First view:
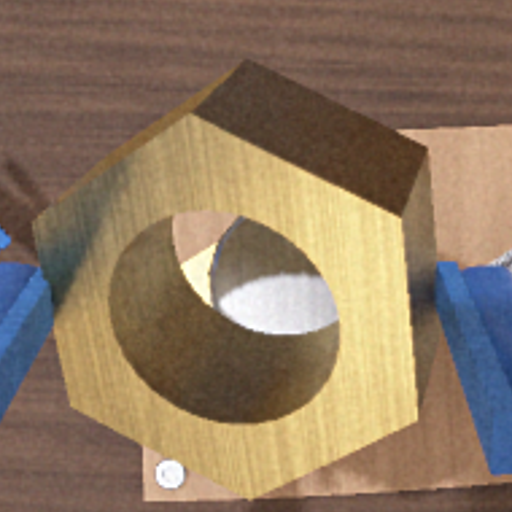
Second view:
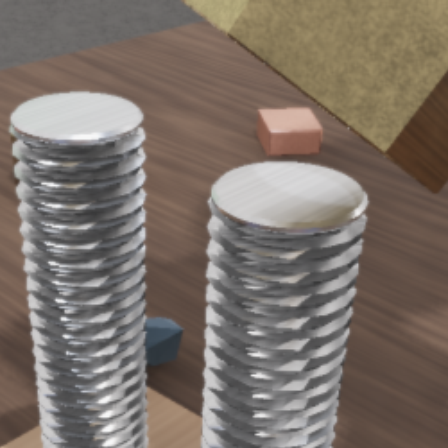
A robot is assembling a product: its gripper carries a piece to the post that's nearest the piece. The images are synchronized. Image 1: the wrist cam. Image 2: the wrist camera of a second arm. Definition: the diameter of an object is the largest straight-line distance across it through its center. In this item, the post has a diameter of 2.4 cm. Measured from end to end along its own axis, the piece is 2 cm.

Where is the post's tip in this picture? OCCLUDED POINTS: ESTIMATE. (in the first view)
(299, 282)
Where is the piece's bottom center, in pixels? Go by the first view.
(272, 241)
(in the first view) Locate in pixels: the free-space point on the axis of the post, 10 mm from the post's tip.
(301, 273)
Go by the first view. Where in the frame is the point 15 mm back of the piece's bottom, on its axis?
(236, 298)
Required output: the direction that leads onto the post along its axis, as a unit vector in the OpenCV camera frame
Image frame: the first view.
[-0.03, 0.28, 0.96]
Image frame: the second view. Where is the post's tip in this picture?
(289, 190)
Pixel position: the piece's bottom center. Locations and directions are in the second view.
(305, 95)
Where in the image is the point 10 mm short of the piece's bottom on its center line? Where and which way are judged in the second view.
(352, 27)
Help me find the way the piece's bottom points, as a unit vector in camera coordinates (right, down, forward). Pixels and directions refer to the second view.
[-0.57, 0.74, 0.35]
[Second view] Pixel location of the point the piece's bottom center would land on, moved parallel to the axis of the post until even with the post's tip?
(294, 203)
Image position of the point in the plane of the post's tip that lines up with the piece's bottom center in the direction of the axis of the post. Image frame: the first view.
(271, 258)
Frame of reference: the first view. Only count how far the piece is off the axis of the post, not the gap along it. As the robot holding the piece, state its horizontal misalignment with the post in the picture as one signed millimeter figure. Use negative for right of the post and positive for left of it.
+3.6 mm
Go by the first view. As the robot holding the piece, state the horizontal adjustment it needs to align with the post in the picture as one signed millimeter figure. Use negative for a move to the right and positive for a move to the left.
-3.6 mm
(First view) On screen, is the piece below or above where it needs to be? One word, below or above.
above
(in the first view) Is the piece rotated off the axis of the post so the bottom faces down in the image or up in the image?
Up
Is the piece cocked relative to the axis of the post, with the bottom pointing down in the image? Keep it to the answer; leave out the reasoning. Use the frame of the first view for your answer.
No
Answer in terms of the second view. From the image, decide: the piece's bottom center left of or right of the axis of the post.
Right
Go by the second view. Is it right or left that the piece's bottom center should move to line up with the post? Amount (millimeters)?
0.9 mm left
